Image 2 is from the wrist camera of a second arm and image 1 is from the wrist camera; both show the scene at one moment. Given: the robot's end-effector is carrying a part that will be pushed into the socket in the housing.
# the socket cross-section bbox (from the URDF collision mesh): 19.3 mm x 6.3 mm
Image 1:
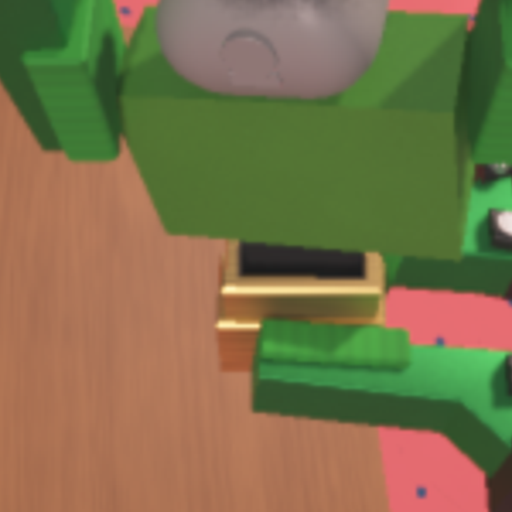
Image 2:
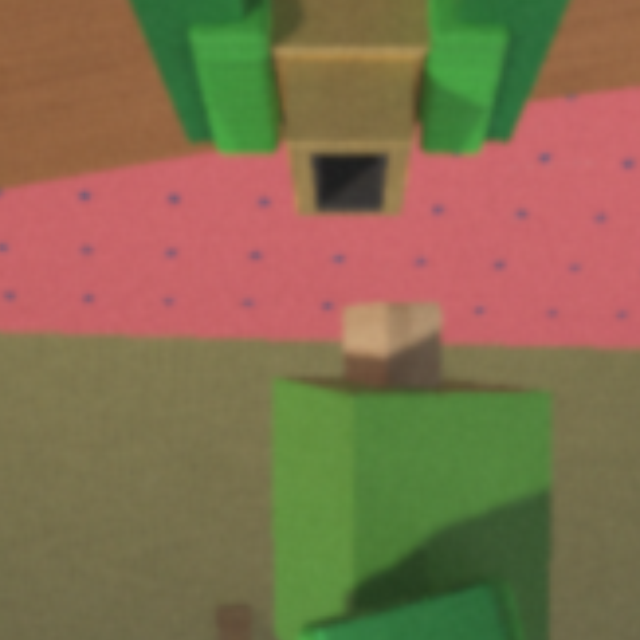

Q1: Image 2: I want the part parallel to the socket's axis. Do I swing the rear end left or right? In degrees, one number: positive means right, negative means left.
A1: -0.3
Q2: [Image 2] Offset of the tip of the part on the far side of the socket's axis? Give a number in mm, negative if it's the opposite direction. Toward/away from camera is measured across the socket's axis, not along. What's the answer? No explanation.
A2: -3.5
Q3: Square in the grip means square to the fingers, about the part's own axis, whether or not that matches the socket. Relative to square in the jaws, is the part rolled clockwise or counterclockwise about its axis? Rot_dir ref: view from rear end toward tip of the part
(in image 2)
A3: clockwise
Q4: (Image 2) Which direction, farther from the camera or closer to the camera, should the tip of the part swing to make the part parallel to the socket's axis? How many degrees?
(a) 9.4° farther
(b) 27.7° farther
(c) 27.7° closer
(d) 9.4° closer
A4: a
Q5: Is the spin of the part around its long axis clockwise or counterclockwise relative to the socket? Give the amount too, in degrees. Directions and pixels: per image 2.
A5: clockwise, 12.1°
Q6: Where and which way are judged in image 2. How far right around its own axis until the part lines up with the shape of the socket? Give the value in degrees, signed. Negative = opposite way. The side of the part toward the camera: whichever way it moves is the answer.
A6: -12.1
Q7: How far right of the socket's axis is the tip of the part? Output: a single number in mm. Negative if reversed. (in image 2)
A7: 3.7
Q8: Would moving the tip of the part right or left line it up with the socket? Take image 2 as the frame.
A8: left
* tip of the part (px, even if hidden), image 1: (327, 230)
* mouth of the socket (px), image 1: (301, 259)
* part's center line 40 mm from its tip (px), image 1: (280, 28)
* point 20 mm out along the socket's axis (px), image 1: (303, 178)
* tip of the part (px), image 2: (388, 304)
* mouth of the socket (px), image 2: (349, 184)
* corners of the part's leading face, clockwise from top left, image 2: (345, 306), (386, 301), (438, 301), (390, 306)
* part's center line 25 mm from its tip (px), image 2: (389, 569)
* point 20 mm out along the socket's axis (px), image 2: (349, 387)
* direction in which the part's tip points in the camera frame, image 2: [-0.01, -1.00, 0.03]
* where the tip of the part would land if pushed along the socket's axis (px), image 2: (387, 174)
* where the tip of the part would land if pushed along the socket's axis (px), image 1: (324, 279)
